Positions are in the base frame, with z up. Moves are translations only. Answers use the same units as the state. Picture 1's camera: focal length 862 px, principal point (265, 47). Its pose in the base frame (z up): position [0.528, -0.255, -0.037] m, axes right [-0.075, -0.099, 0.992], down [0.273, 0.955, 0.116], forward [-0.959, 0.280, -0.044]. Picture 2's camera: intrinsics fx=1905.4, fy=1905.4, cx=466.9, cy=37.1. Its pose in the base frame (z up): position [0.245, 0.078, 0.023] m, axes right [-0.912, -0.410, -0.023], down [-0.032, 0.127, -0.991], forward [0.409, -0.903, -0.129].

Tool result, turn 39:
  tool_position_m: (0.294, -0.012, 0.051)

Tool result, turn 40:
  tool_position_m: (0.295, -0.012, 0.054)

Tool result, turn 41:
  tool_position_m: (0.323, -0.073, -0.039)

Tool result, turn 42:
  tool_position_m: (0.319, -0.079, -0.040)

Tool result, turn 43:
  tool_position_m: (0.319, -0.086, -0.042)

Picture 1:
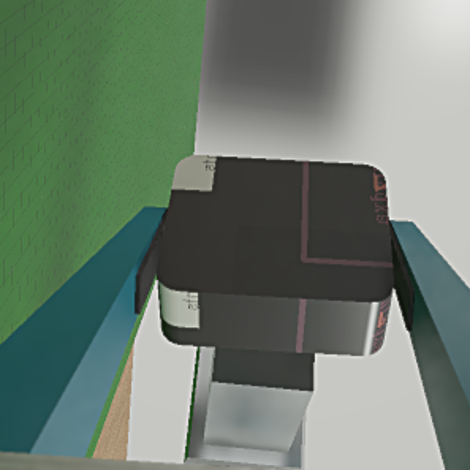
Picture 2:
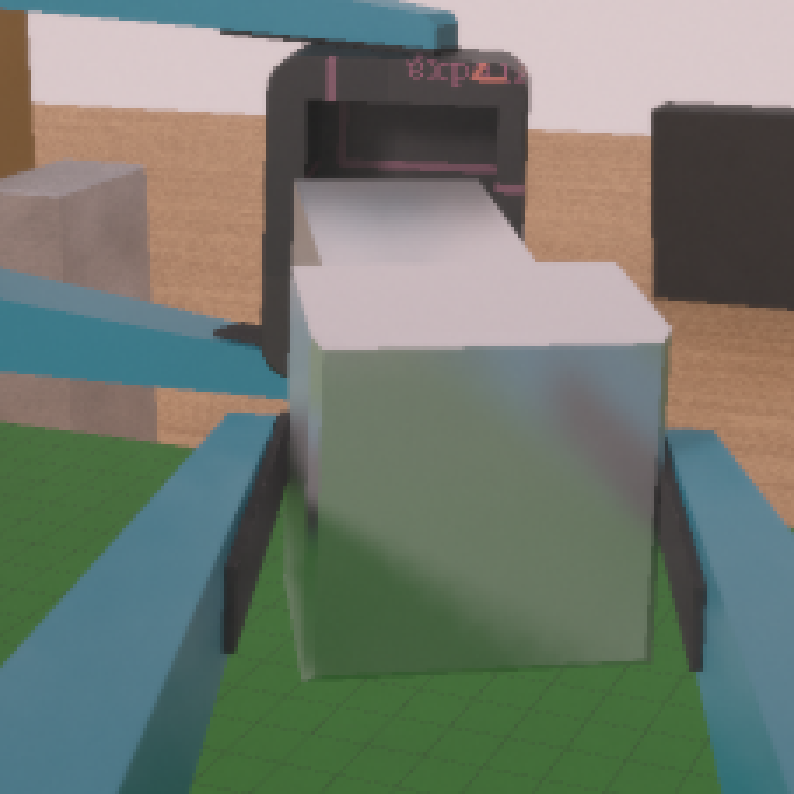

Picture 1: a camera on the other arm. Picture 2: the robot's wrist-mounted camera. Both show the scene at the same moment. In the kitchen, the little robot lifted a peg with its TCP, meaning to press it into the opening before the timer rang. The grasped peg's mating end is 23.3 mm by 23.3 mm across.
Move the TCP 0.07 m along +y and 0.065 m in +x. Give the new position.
(0.384, -0.016, -0.042)
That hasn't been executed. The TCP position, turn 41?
(0.323, -0.073, -0.039)
